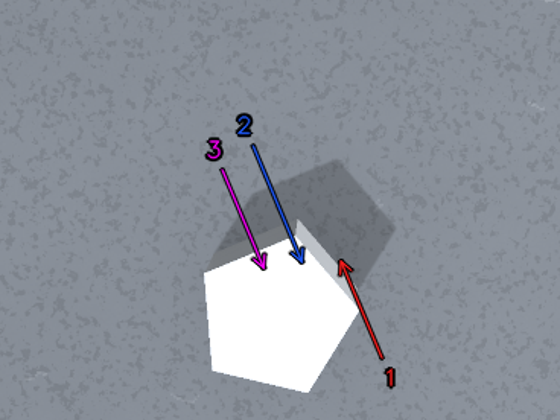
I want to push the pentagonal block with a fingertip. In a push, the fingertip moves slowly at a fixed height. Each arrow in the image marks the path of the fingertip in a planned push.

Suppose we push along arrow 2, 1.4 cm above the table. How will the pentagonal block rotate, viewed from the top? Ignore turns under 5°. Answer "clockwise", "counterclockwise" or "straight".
clockwise
